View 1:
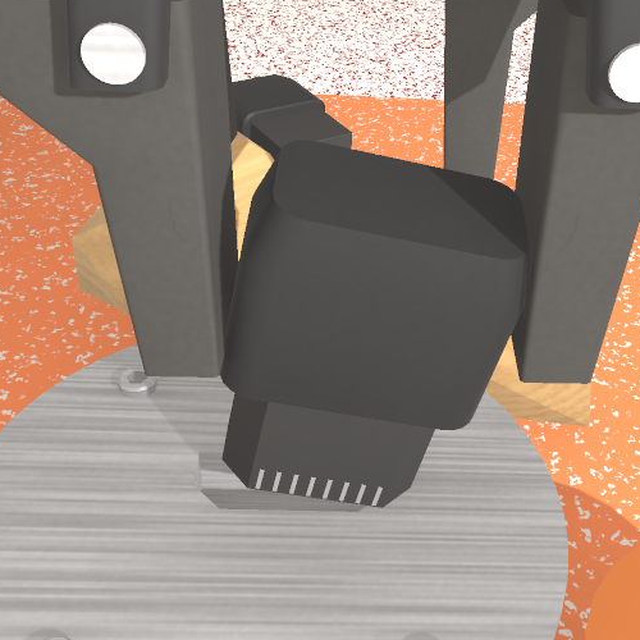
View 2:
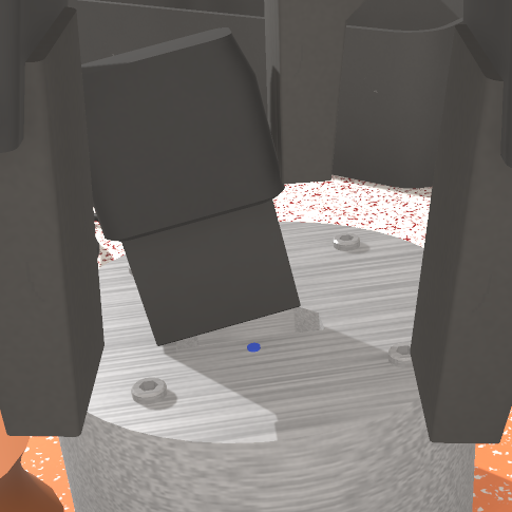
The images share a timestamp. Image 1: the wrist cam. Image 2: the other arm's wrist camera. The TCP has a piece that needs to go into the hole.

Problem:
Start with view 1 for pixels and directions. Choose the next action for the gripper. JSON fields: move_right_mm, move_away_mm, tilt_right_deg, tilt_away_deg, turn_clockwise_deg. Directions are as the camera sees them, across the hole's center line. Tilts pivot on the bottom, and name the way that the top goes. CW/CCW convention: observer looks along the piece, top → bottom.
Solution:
{"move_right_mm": -3.0, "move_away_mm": 0.0, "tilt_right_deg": -9, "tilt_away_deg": 7, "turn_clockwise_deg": -1}
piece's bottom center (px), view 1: (317, 469)
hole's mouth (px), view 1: (292, 481)
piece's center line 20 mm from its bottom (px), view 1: (354, 354)
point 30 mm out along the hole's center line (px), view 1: (295, 275)
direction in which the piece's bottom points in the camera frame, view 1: [-0.26, 0.74, 0.62]
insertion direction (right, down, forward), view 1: [-0.09, 0.83, 0.55]
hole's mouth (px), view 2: (248, 324)
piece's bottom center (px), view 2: (227, 316)
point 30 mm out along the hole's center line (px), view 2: (230, 140)
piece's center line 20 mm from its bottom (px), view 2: (191, 195)
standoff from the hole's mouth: 2.1 mm
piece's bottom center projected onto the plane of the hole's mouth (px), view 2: (228, 327)
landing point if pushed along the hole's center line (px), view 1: (317, 481)
